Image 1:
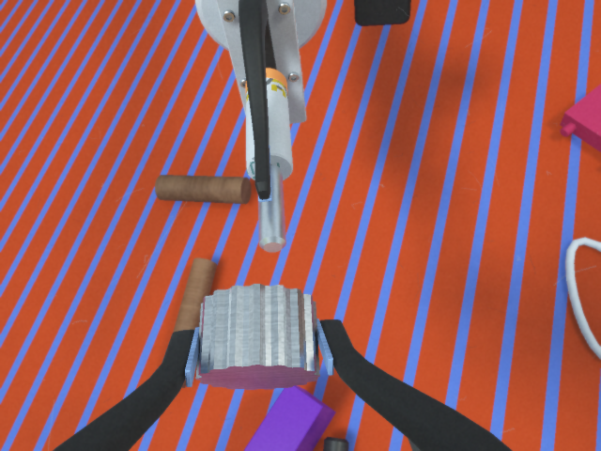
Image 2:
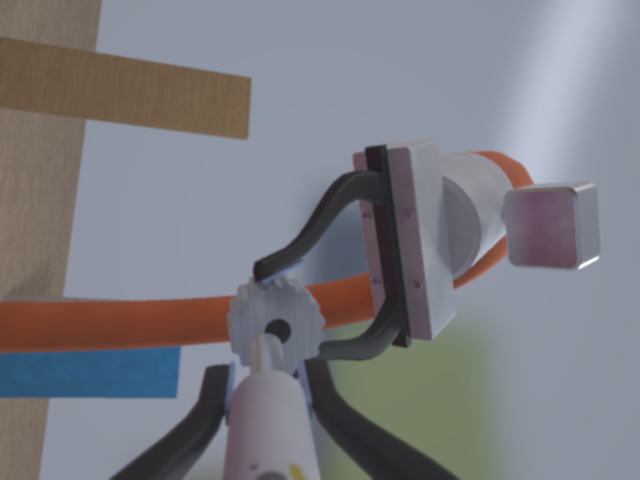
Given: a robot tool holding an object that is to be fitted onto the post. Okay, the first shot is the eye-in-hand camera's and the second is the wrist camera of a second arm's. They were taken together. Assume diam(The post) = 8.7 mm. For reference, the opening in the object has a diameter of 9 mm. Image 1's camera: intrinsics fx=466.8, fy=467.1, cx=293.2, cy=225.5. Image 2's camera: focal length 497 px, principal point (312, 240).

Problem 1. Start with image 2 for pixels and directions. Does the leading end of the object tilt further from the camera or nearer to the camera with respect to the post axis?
Nearer
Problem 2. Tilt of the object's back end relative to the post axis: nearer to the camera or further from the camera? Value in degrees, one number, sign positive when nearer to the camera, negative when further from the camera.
-2
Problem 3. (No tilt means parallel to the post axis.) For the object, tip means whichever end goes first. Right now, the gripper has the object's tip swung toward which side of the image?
Right
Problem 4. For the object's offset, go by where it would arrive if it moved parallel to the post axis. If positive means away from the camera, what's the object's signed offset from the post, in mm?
+4 mm
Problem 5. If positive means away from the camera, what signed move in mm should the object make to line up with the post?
-4 mm
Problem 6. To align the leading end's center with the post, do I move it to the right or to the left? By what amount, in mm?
4 mm left
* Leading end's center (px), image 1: (259, 305)
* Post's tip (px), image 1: (272, 247)
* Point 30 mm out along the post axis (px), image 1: (276, 339)
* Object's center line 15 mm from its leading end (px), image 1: (258, 359)
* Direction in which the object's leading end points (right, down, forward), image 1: [-0.03, -0.87, 0.49]
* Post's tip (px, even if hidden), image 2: (266, 346)
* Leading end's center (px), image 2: (277, 331)
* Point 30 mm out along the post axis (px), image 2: (265, 311)
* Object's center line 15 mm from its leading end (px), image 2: (272, 318)
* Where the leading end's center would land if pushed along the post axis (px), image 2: (280, 358)
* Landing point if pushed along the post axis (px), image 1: (257, 242)
